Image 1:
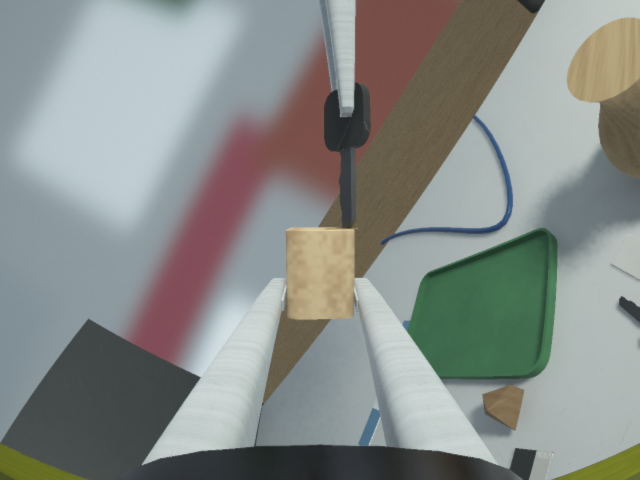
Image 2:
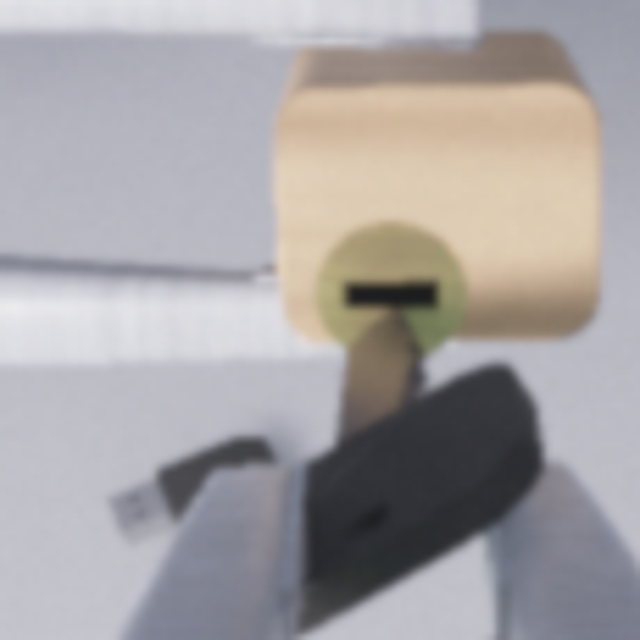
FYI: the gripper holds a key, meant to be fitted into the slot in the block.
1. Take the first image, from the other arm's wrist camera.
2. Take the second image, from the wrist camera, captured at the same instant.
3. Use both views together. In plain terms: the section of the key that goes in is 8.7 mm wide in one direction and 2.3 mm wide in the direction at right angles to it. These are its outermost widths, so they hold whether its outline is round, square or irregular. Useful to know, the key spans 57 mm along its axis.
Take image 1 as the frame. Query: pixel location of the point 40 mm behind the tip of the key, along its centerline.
(345, 127)

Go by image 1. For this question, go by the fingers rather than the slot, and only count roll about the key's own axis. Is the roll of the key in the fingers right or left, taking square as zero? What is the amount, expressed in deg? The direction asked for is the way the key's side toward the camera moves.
Right, 31.5°

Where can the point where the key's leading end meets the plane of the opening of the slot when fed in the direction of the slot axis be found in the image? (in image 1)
(346, 228)

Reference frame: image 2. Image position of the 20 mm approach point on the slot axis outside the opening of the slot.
(390, 360)

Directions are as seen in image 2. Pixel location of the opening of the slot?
(391, 294)

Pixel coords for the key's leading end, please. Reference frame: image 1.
(346, 228)

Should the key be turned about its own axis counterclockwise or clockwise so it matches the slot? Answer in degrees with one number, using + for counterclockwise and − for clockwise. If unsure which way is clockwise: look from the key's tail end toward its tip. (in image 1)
-31.5

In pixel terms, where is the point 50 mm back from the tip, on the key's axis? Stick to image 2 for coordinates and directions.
(380, 530)

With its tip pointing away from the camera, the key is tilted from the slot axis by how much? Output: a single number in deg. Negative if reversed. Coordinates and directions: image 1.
0.8

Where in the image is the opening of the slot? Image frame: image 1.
(339, 228)

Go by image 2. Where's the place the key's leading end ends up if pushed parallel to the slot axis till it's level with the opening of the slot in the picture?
(392, 323)

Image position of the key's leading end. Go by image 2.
(392, 323)

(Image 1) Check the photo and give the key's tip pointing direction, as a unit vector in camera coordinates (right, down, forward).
[0.01, 1.00, 0.08]

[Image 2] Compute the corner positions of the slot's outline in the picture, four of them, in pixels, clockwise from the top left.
(342, 280), (439, 279), (439, 307), (343, 309)

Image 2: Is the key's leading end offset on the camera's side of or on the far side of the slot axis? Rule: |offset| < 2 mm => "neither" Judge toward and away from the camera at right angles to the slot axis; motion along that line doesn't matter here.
Far side
